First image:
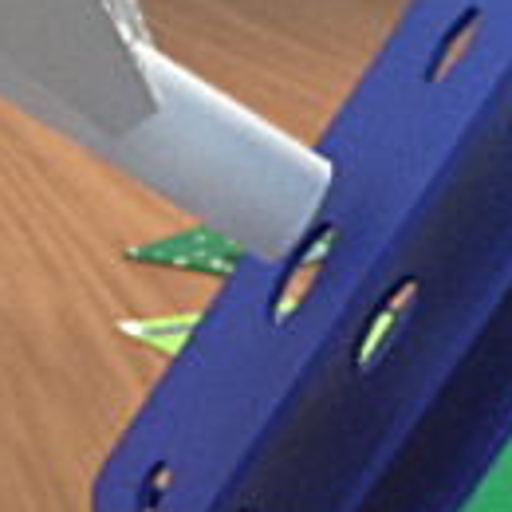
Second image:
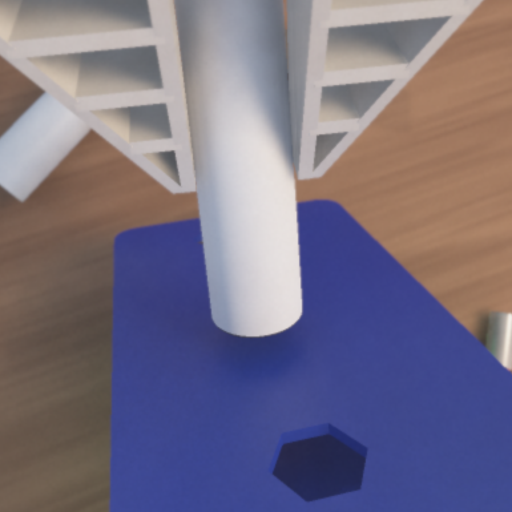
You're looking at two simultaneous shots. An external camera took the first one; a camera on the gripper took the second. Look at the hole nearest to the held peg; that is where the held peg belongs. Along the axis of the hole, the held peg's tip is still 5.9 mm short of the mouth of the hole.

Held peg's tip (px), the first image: (297, 212)
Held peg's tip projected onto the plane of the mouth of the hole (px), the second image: (259, 334)
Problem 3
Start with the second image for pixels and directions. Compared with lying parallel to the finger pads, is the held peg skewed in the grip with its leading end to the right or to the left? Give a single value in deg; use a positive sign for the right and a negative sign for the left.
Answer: 0
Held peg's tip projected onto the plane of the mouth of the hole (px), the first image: (327, 231)
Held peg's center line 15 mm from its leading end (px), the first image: (219, 164)
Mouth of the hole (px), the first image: (297, 271)
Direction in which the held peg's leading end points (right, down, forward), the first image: [0.83, 0.52, 0.21]
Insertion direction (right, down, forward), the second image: [0.09, 0.94, 0.33]
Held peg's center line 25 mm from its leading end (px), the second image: (246, 198)
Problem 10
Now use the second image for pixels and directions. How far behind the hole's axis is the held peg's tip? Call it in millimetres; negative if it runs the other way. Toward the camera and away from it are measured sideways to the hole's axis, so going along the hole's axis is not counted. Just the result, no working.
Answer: -8.4
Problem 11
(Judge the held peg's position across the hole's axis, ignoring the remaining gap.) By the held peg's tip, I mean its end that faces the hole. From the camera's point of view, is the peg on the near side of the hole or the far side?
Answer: The near side.
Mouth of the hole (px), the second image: (256, 312)
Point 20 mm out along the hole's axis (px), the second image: (249, 232)
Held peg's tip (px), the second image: (256, 309)
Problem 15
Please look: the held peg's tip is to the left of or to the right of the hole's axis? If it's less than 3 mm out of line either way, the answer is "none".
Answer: none
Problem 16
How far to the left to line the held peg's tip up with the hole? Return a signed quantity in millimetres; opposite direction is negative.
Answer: 0.1
